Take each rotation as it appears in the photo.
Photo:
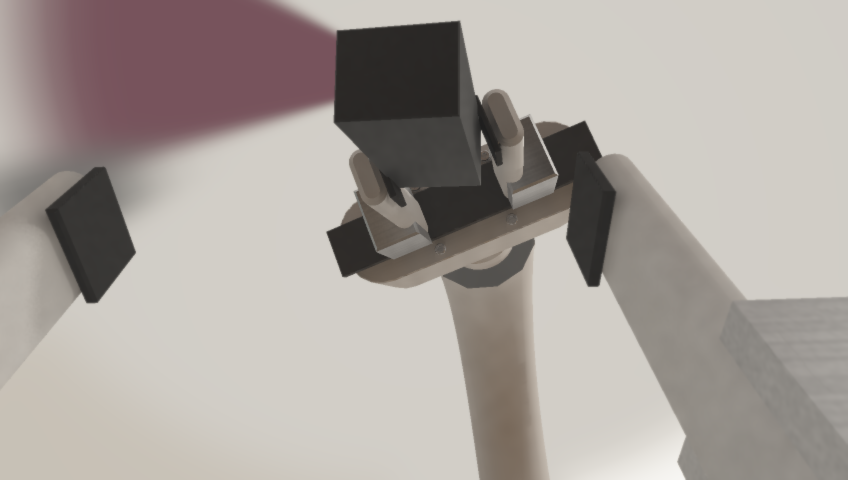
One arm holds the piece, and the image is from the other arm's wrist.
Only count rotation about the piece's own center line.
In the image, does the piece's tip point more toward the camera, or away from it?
Toward

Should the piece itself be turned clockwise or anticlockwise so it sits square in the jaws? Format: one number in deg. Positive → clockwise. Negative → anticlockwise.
-22

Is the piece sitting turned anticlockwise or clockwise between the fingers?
Clockwise
